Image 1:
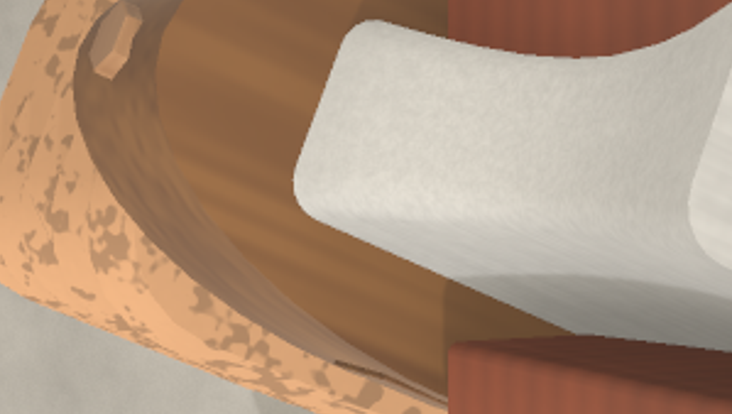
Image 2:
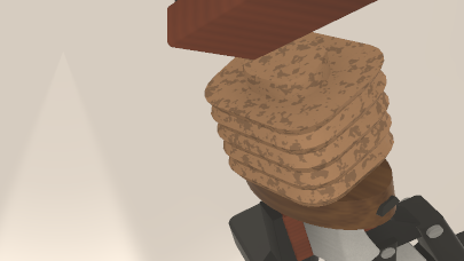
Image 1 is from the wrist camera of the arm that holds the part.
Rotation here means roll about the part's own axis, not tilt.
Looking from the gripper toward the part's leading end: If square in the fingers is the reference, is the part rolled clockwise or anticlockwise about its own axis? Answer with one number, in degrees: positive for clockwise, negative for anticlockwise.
23

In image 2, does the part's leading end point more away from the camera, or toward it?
Toward
